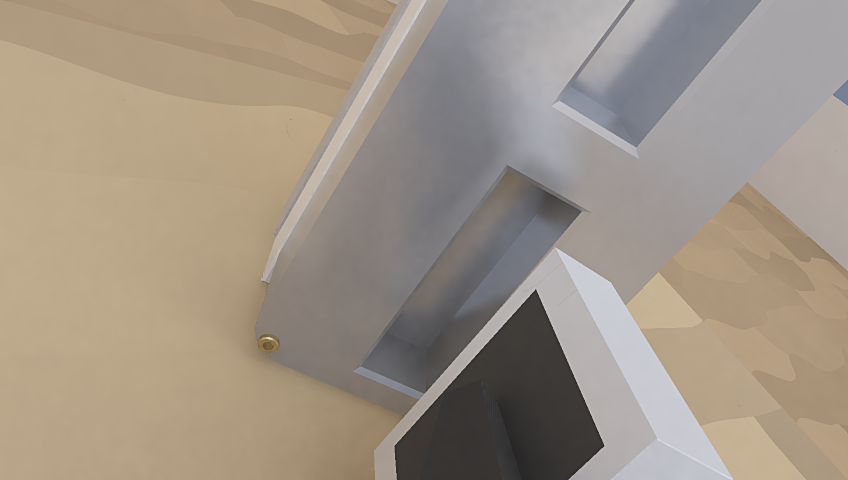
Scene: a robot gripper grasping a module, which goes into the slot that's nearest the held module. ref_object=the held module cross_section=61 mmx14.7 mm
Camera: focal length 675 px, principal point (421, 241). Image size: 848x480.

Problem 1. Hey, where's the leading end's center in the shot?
(485, 370)
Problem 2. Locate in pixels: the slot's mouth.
(462, 298)
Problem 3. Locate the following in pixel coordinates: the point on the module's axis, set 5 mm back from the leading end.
(489, 387)
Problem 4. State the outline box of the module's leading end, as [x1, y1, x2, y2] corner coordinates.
[373, 246, 610, 473]
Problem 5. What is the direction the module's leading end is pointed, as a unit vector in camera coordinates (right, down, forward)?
[-0.09, -0.49, 0.87]
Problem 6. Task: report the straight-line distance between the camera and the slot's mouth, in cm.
16.0 cm
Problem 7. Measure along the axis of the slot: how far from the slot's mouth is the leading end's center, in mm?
23.2 mm
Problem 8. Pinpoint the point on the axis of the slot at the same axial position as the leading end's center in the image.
(467, 368)
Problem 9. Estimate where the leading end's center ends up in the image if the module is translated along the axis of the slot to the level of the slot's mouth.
(478, 301)
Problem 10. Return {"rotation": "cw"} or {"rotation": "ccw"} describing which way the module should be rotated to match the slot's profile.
{"rotation": "ccw"}
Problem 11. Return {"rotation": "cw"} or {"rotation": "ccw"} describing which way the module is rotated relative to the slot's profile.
{"rotation": "cw"}
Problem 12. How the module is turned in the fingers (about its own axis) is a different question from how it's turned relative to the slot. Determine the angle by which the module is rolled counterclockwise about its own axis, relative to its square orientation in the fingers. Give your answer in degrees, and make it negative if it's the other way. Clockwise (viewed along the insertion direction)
24
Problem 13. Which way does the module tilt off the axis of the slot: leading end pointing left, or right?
left
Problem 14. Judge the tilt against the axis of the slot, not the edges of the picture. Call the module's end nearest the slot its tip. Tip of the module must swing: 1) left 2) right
2
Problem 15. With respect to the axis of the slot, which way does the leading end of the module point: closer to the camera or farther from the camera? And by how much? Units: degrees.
4 degrees farther
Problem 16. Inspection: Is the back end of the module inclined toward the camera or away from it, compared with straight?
The back end is inclined 4° toward the camera.
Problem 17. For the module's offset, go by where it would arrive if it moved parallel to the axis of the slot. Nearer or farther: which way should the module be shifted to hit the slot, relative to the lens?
Nearer
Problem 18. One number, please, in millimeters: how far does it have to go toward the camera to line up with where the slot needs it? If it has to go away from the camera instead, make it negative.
+1.1 mm
